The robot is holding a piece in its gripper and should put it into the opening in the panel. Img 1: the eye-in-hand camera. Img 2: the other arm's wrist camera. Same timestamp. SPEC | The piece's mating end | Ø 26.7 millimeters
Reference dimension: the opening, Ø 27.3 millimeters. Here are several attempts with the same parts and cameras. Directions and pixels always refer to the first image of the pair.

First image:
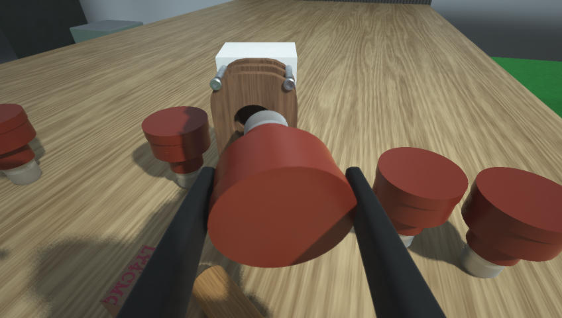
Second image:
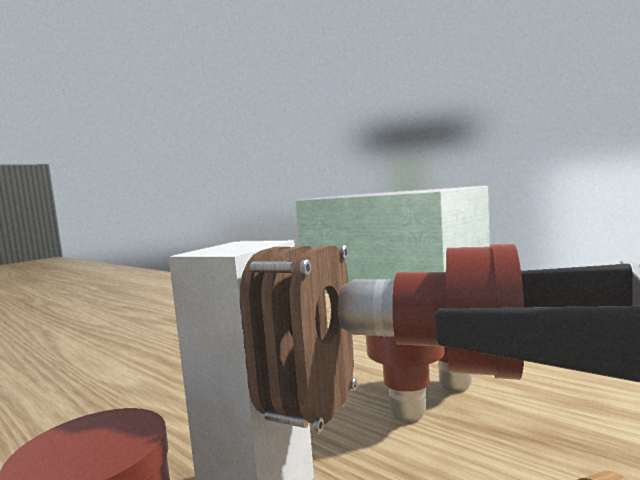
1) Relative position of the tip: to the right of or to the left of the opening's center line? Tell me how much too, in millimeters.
6.7 mm right
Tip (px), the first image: (265, 126)
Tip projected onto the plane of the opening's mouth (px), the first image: (265, 122)
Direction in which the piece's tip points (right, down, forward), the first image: [-0.14, -0.59, 0.79]

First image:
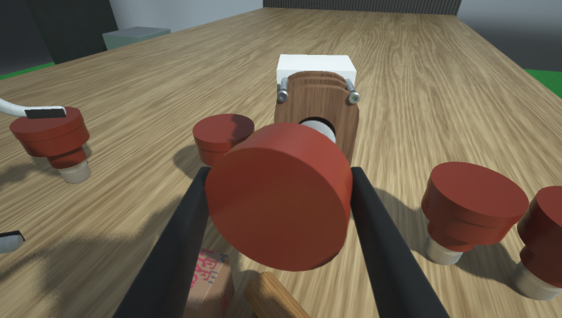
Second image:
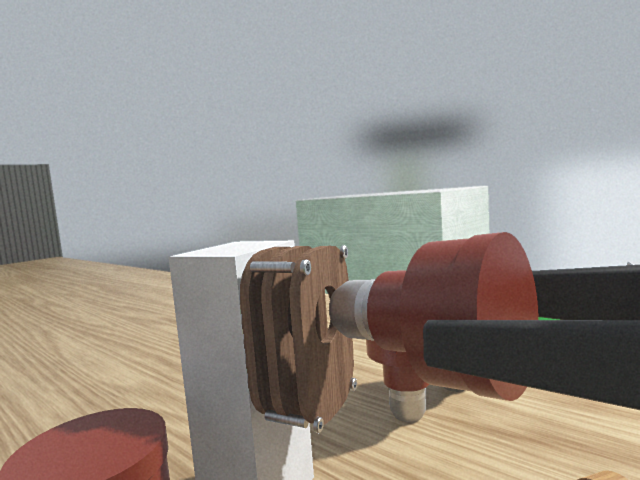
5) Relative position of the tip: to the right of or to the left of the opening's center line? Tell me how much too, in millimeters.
1.0 mm right
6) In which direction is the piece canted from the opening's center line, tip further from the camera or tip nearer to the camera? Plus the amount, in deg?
8° further
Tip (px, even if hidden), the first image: (315, 137)
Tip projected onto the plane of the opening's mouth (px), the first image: (315, 131)
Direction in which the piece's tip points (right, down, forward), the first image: [0.33, -0.45, 0.83]

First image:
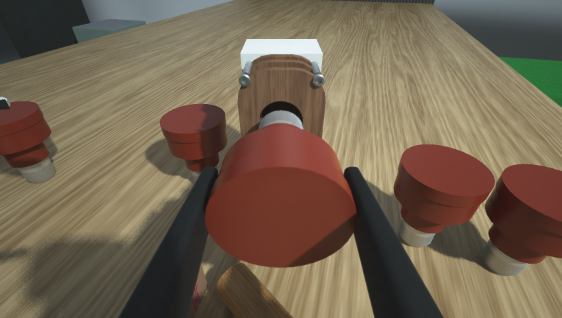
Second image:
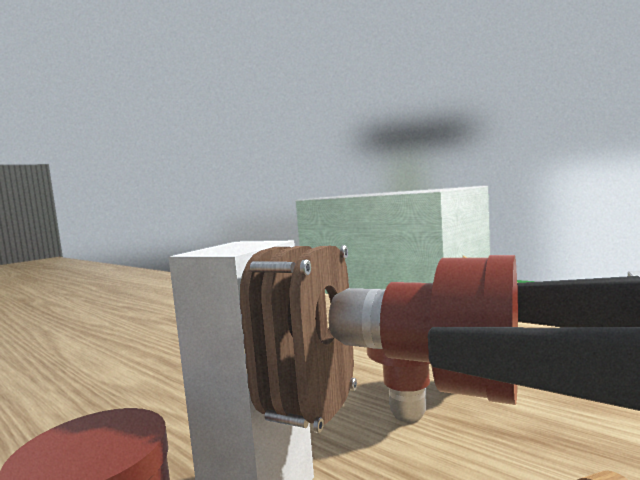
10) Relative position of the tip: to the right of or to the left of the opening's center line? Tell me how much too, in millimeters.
0.1 mm right
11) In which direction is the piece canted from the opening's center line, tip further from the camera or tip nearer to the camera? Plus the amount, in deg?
0°
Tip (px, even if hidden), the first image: (280, 126)
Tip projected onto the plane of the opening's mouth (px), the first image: (280, 122)
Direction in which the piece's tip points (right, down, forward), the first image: [0.00, -0.60, 0.80]

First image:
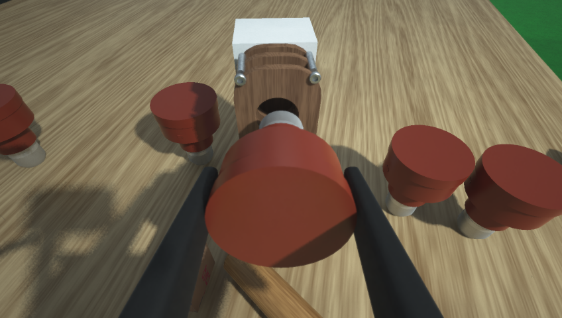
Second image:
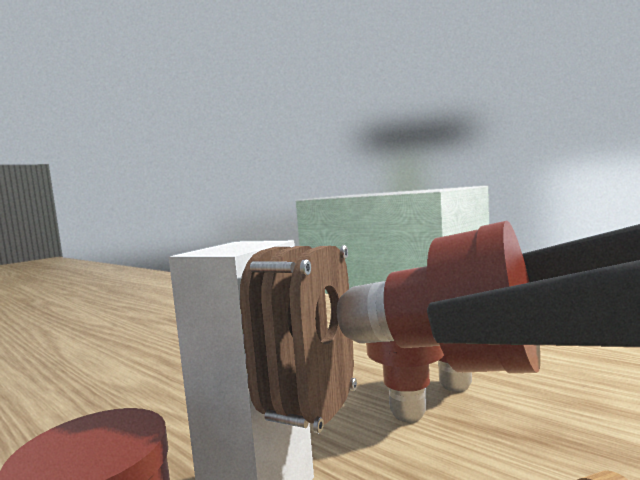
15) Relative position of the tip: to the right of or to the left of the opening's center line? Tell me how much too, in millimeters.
1.9 mm right
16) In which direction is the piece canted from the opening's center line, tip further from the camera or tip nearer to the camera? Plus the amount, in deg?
11° further
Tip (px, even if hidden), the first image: (280, 126)
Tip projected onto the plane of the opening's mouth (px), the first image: (280, 116)
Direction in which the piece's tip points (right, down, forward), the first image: [0.00, -0.59, 0.81]

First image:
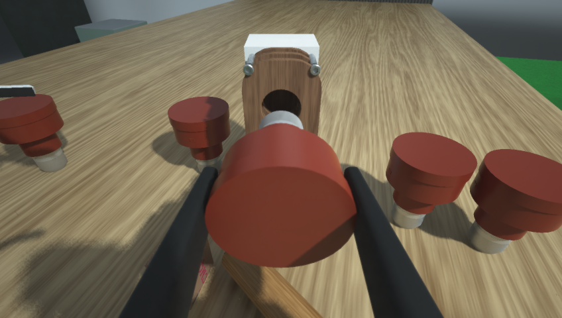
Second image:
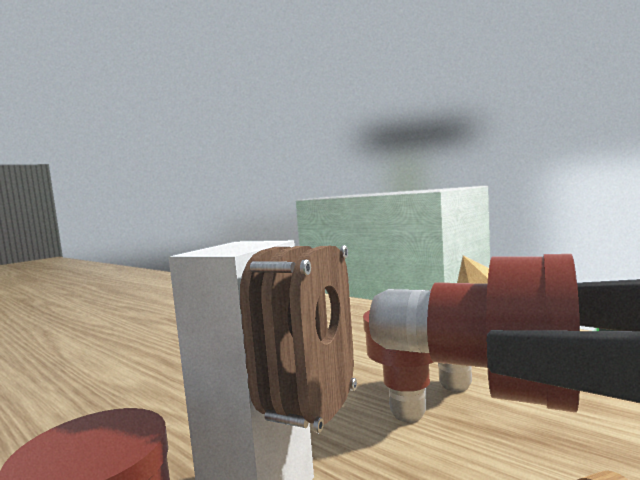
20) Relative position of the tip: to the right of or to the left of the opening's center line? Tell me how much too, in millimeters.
0.0 mm
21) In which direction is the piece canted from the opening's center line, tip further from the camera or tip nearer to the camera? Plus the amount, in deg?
0°
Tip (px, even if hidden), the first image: (281, 126)
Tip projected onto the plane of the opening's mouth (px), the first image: (281, 108)
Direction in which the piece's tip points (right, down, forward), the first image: [0.00, -0.59, 0.81]
